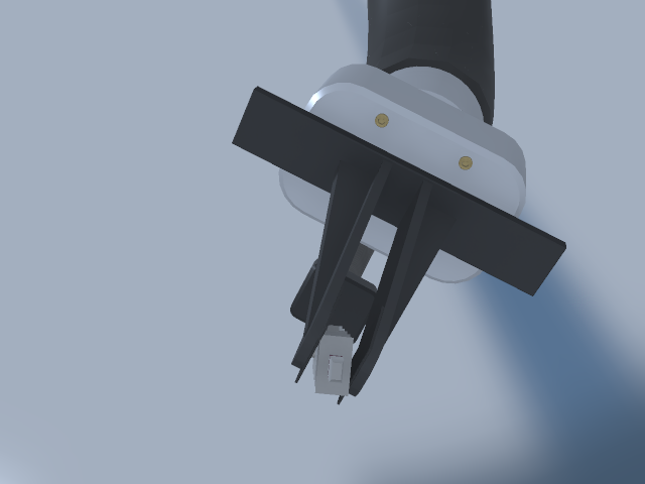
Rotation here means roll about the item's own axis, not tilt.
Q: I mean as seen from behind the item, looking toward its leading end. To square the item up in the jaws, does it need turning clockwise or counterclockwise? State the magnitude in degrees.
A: counterclockwise, 21 deg
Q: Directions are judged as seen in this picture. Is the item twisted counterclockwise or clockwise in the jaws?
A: counterclockwise
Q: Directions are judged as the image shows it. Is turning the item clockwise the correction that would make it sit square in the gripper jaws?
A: yes
